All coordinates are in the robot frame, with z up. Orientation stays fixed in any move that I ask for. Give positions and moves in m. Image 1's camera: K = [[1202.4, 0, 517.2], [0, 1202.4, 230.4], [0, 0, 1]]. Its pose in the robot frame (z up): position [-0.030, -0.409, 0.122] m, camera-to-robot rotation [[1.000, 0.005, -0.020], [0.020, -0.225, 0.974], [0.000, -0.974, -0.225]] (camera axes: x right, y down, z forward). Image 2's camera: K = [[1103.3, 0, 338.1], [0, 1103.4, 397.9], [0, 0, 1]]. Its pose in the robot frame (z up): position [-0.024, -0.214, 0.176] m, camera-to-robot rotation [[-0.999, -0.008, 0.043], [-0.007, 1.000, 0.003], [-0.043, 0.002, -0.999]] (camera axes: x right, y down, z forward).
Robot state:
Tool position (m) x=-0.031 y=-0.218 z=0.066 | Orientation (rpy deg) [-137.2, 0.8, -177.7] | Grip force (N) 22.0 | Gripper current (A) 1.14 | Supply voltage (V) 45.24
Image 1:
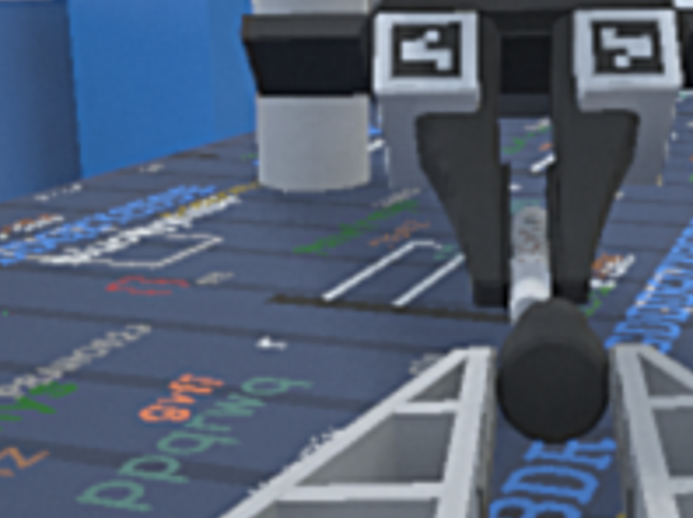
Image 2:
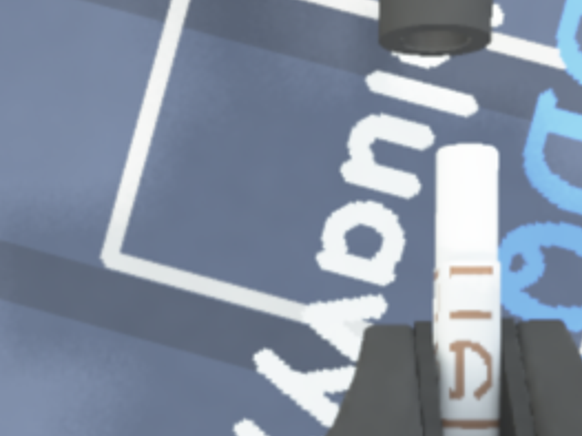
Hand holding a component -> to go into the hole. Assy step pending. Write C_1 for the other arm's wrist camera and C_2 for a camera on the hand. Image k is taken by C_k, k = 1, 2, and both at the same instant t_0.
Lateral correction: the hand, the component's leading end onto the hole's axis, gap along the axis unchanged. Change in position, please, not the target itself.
x=0.003 y=0.000 z=0.000
